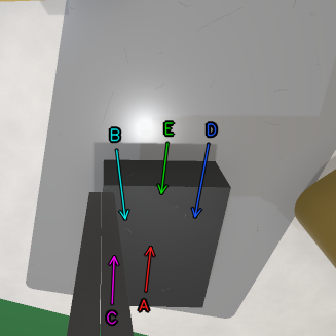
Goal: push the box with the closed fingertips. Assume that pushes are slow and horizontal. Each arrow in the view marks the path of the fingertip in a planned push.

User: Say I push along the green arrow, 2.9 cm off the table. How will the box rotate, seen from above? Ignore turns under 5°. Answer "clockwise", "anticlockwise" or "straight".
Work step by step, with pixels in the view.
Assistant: The push goes from (167, 142) to (161, 193).
In the view, it goes mostly down.
The center of mass is at (155, 237). Projected to the push's height, it's at (156, 242).
The push's line passes through the center of mass.
Pushing down, through the center of mass, slides it with almost no turn.
Answer: straight
